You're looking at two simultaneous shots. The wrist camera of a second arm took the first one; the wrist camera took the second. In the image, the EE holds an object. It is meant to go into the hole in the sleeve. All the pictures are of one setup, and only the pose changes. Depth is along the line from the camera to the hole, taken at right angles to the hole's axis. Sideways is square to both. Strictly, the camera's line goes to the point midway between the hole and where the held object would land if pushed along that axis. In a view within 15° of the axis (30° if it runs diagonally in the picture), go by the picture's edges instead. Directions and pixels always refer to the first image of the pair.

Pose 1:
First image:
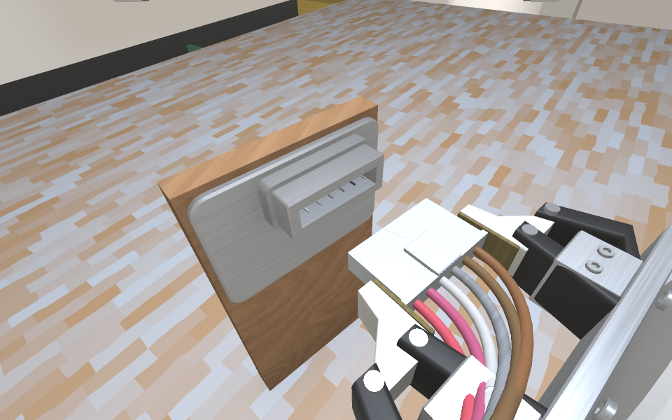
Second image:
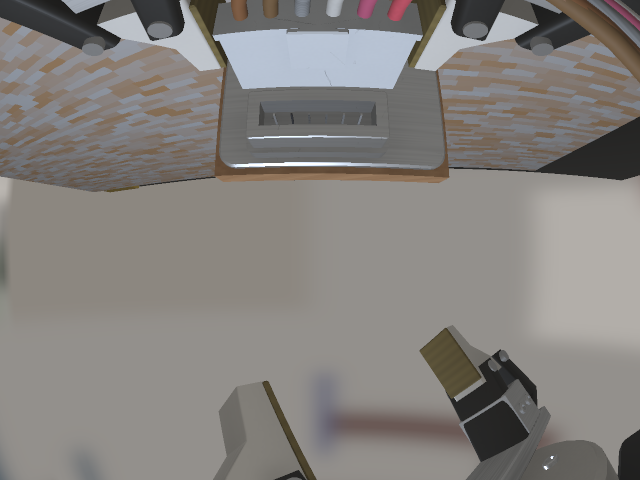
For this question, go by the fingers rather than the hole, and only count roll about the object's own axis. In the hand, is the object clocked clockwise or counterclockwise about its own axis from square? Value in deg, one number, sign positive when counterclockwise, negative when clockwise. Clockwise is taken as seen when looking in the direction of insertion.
0
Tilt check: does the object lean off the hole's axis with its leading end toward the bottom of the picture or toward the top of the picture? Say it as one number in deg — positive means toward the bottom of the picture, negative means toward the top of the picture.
0

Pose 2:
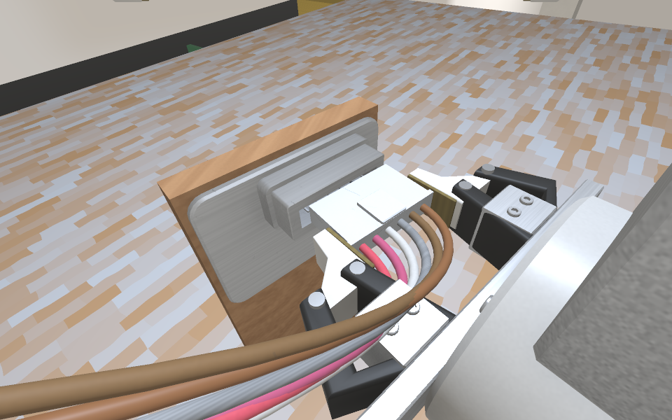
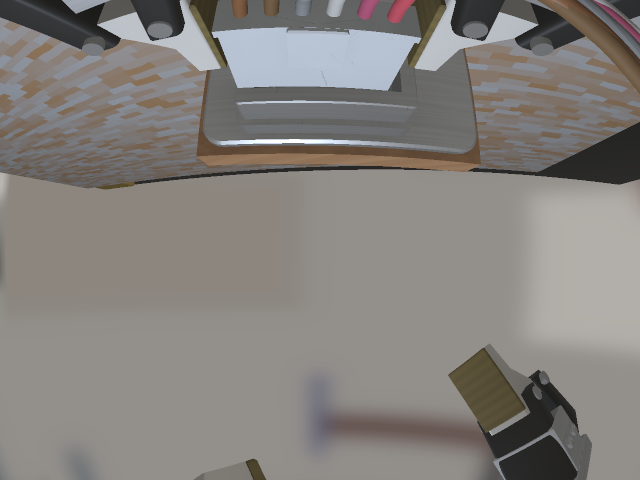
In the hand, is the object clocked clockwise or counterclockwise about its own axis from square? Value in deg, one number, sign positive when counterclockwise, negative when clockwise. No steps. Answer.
0
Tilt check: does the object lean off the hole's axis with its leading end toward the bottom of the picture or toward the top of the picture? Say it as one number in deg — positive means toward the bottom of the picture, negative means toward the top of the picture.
-2

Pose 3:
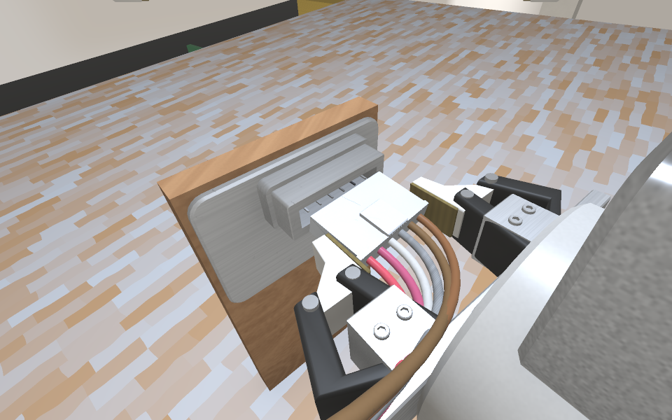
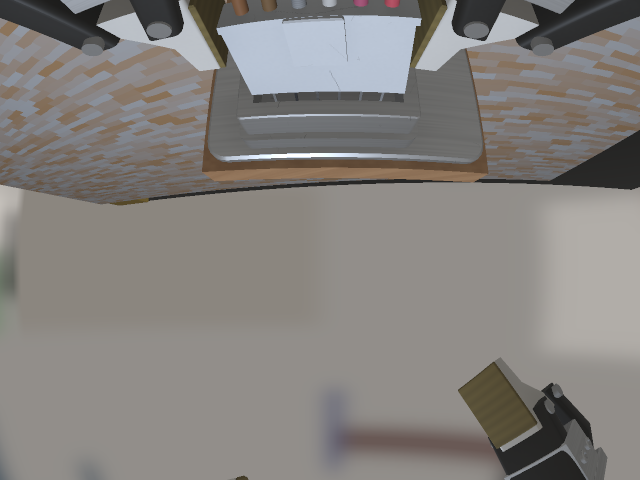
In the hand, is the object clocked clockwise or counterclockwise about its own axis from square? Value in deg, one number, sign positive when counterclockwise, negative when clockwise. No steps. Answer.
-4
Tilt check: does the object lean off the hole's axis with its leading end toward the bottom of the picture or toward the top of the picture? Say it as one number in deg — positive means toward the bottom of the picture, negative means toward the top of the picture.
-1

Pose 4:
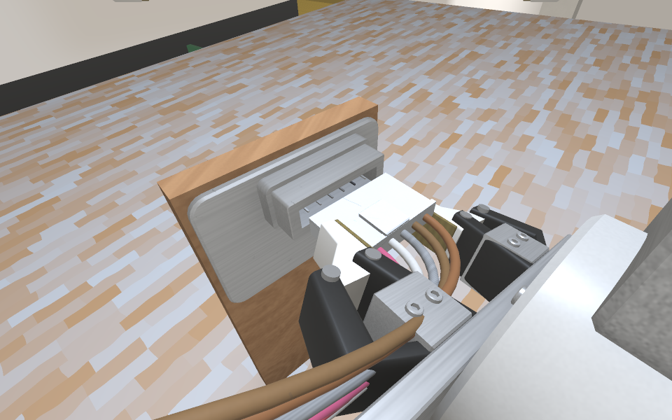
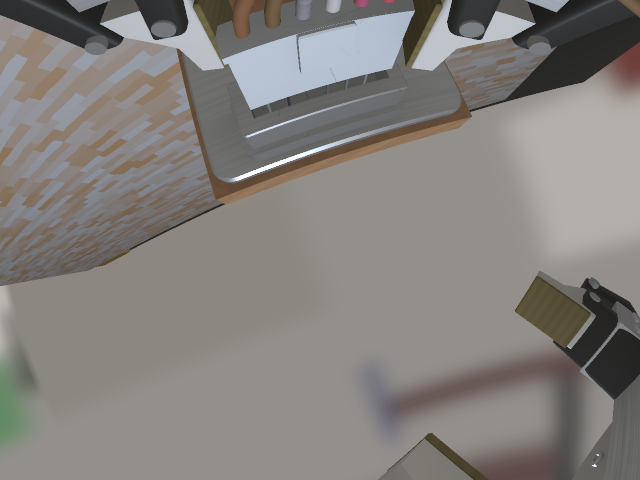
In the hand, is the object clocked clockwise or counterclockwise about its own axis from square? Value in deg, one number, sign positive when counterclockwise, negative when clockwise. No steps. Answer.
20
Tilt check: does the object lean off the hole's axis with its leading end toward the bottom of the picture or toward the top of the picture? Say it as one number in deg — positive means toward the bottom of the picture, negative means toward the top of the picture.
0
